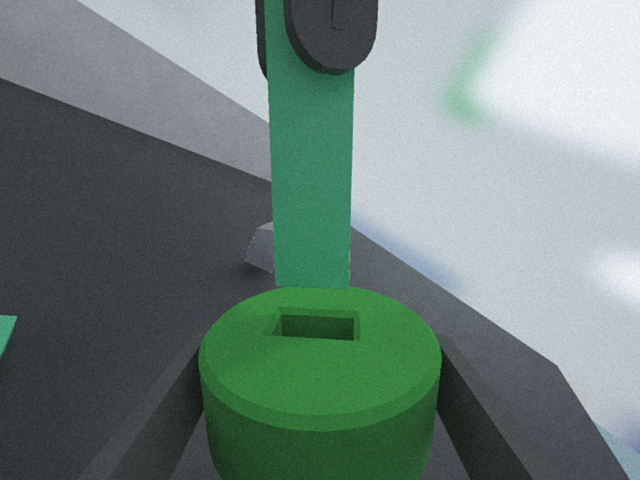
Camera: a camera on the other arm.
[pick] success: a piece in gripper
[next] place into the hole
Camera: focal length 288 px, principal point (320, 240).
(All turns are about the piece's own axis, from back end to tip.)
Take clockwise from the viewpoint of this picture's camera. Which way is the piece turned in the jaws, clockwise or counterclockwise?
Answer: clockwise
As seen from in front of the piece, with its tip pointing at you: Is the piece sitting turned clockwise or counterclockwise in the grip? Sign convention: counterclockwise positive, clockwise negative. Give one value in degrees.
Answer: +32
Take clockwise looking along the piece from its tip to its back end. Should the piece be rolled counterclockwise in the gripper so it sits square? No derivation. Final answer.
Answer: no
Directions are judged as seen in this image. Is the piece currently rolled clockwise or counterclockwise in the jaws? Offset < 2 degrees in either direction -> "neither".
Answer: clockwise
